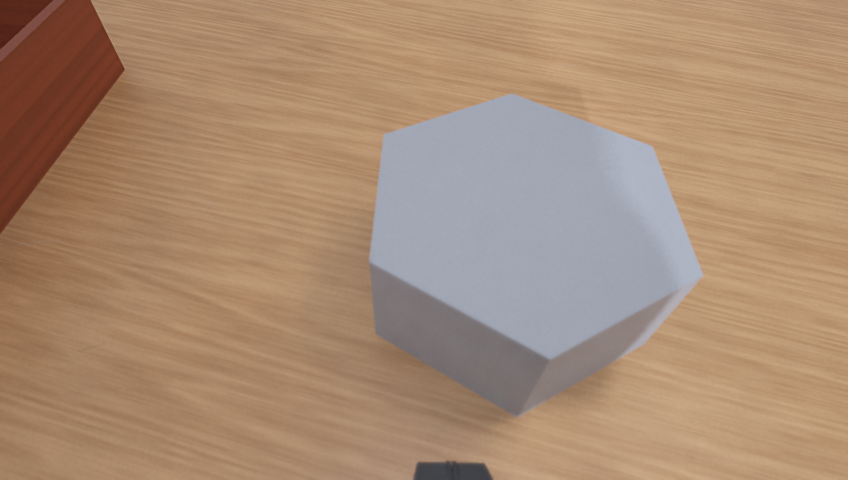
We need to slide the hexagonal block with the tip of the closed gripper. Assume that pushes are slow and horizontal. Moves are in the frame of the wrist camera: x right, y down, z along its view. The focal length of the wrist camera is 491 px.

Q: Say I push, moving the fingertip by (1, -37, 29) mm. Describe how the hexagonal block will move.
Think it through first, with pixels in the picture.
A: The push goes from (450, 470) to (448, 287).
In the picture, it goes mostly up.
The center of mass is at (514, 240). Projected to the push's height, it's at (510, 252).
The push's line passes left of the center of mass.
Pushing up, left of the center of mass, turns it clockwise.
Answer: It slides, and turns clockwise by about 10° (seen from above).

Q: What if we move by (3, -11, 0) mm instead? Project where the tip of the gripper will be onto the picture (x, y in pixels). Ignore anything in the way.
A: (465, 418)

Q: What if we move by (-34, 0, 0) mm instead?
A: (294, 470)

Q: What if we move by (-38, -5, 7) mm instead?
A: (284, 436)

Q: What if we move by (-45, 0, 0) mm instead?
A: (245, 470)

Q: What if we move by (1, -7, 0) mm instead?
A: (454, 438)
